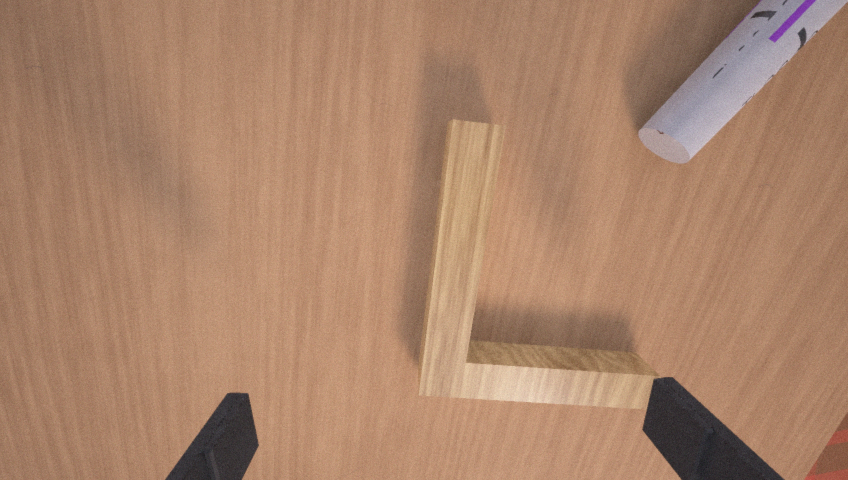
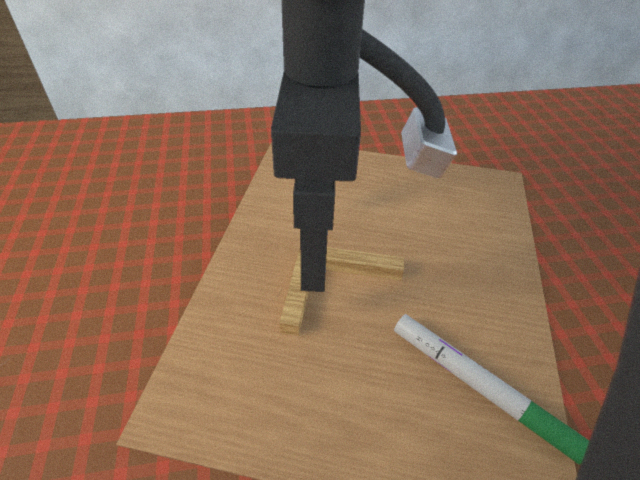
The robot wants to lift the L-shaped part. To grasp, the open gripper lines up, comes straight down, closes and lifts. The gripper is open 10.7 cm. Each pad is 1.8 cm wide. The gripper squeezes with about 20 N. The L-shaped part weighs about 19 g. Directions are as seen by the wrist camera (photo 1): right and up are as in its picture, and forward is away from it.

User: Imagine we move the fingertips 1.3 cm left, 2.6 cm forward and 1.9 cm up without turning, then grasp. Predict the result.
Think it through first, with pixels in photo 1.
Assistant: Open fingertips: (256, 323) and (561, 314)
Their height above the table: 0.4 cm
Way in: clear.
The fingers overlap it by 0.9 cm from their tips.
Width at the pads: 1.4 cm
Once gripped, the pads press on it head-on.
Weight: about 19 g
Center of mass: (499, 317), 1.8 cm horizontally from the middle of where it's gripped
The pads can hold that.
Answer: It's held firmly, and lifts cleanly.
